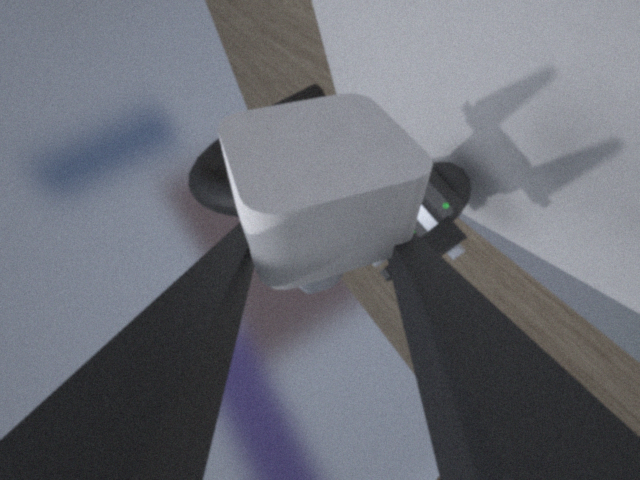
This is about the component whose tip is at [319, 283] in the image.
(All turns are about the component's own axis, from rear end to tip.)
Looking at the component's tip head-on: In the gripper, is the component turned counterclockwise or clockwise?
Clockwise
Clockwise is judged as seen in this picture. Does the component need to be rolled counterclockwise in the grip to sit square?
No
